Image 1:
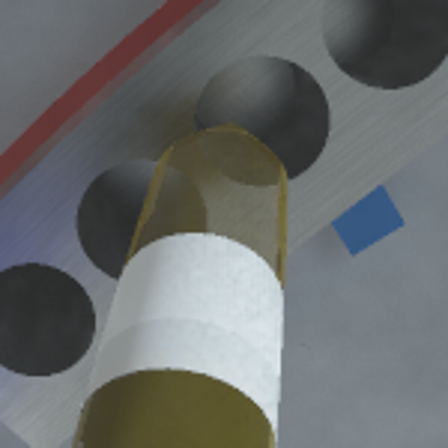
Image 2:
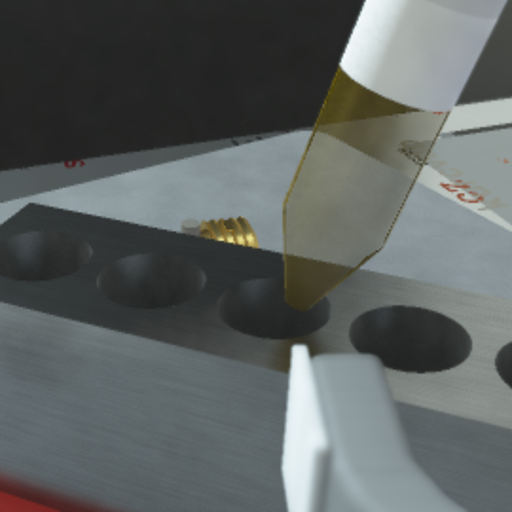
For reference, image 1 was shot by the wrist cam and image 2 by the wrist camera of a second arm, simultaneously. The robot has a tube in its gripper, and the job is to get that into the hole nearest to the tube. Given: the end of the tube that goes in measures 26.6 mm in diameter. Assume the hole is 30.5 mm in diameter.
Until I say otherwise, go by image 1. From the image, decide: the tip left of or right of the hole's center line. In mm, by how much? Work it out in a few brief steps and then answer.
Tip at (230, 136), hole at (262, 121)
Gap along the axis ≈ 4.8 mm
Pushed straight in, it lands at (229, 132)
Its miss has a component of 33.5 px left
Scale that way ≈ 4.49 px/mm
Offset = 33.5 / 4.49 = 7.5 mm
So: Left, 7.5 mm
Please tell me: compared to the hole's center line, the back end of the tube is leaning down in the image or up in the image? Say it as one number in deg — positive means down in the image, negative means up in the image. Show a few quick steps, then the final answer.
Tip at (230, 136)
50 mm back along its center line: (206, 266)
If it were straight, that would be at (250, 192)
The difference has a component of 77.1 px down in the image
At about 5.73 px/mm, that's 77.1 / 5.73 = 13.5 mm
Its back end leans asin(13.5 / 50) = 16° that way, so its tip points up in the image
So: 16
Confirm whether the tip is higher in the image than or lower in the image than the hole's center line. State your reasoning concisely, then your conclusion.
Tip at (230, 136), hole at (262, 121)
Gap along the axis ≈ 4.8 mm
Pushed straight in, it lands at (229, 132)
Its miss has a component of 10.2 px down in the image
Scale that way ≈ 4.3 px/mm
Offset = 10.2 / 4.3 = 2.4 mm
So: Lower
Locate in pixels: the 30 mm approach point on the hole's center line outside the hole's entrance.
(278, 147)
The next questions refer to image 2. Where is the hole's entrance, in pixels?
(273, 307)
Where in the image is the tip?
(297, 303)
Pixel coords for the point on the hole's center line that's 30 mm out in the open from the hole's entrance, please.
(279, 204)
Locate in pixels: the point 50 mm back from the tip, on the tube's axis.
(378, 125)
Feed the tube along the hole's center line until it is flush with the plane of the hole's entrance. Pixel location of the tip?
(296, 318)
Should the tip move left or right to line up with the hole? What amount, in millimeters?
Left, 6.0 mm
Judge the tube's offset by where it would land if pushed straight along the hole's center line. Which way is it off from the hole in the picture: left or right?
Right
